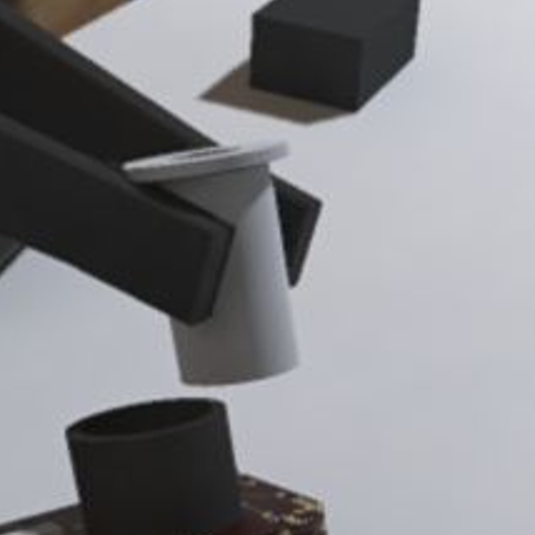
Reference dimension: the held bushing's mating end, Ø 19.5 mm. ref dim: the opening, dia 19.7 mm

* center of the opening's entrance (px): (145, 418)
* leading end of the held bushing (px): (240, 371)
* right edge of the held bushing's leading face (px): (300, 361)
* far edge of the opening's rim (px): (145, 404)
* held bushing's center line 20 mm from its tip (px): (219, 245)
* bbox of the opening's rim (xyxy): [78, 400, 212, 436]
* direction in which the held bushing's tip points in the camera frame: [0.14, 0.92, 0.36]

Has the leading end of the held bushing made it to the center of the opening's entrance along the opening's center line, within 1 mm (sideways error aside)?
yes
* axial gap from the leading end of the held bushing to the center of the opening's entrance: 0 mm
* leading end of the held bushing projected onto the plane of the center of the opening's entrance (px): (240, 372)

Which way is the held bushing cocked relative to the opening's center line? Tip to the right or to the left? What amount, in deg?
0.5° right

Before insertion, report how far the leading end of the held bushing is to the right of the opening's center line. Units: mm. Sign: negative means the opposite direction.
15

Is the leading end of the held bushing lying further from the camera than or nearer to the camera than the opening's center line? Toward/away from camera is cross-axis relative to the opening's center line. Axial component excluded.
further

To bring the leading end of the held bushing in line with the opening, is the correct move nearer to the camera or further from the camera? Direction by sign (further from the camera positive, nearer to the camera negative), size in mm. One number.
-23
